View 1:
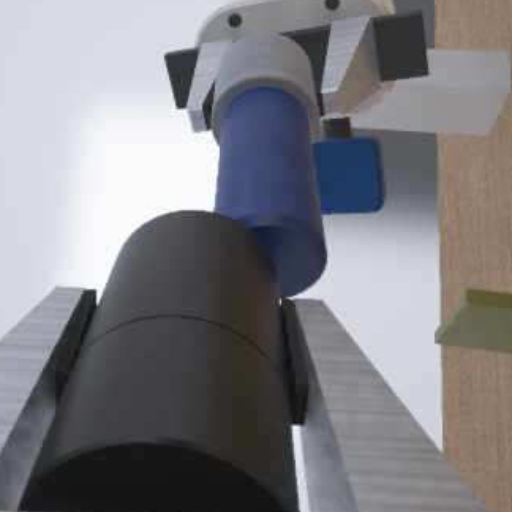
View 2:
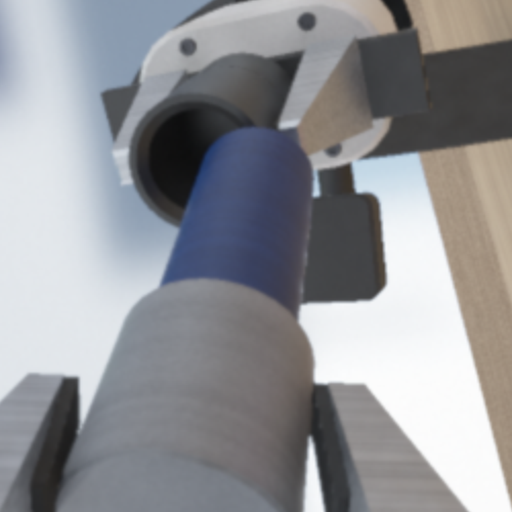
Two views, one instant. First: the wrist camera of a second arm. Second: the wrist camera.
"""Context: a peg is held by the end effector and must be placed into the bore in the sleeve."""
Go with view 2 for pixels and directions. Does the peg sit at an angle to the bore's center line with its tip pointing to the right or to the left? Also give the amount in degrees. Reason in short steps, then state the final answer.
Tip at (258,173)
50 mm back along its center line: (217,352)
If it were straight, that would be at (195,285)
The difference has a component of 19.8 px to the right
At about 7.07 px/mm, that's 19.8 / 7.07 = 2.8 mm
Its back end leans asin(2.8 / 50) = 3° that way, so its tip points to the left
Answer: left, 3°
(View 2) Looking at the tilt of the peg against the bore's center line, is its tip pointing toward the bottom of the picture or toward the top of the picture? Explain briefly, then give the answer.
Tip at (258,173)
50 mm back along its center line: (217,352)
If it were straight, that would be at (195,285)
The difference has a component of 68.9 px toward the bottom of the picture
At about 6.45 px/mm, that's 68.9 / 6.45 = 10.7 mm
Its back end leans asin(10.7 / 50) = 12° that way, so its tip points toward the top of the picture
Answer: up
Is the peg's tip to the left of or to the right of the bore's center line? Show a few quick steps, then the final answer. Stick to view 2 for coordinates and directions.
Tip at (258,173), bore at (197,164)
Gap along the axis ≈ 4.2 mm
Pushed straight in, it lands at (262,167)
Its miss has a component of 64.8 px to the right
Scale that way ≈ 4.87 px/mm
Offset = 64.8 / 4.87 = 13.3 mm
Answer: right
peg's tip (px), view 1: (267,264)
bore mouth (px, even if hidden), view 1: (194,284)
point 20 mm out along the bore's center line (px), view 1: (202,232)
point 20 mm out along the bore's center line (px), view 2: (170,197)
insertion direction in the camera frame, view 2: [0.24, -0.30, 0.92]
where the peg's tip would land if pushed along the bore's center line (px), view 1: (268,276)
